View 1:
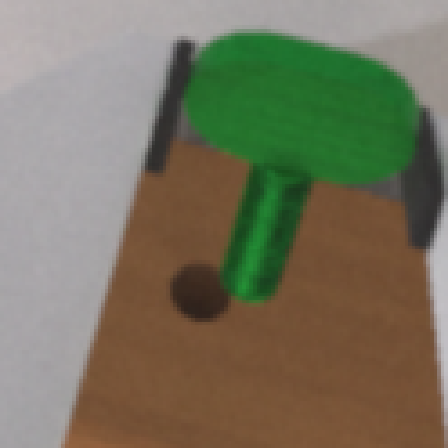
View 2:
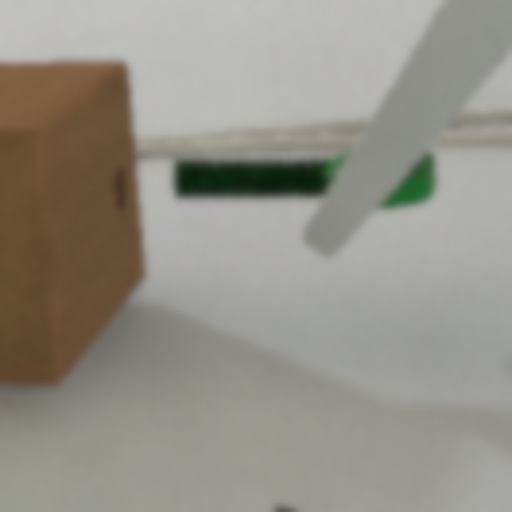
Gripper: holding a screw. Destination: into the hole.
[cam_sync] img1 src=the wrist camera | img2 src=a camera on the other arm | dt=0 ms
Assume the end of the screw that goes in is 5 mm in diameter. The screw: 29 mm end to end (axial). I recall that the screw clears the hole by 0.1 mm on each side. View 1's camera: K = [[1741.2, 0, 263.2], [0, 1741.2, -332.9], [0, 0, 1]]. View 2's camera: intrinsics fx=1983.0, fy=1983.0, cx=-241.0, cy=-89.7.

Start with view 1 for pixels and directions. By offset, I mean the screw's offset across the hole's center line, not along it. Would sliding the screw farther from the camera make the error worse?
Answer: No
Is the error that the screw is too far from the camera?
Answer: No
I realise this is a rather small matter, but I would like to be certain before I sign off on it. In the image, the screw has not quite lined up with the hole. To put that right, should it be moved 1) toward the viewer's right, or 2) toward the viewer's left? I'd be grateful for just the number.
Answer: 2
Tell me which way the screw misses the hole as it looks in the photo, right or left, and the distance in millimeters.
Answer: Right, 3.4 millimeters
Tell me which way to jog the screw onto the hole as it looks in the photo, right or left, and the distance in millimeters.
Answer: Left, 3.4 millimeters
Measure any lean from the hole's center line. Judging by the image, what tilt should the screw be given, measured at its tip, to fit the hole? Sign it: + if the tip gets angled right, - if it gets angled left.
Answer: -2°
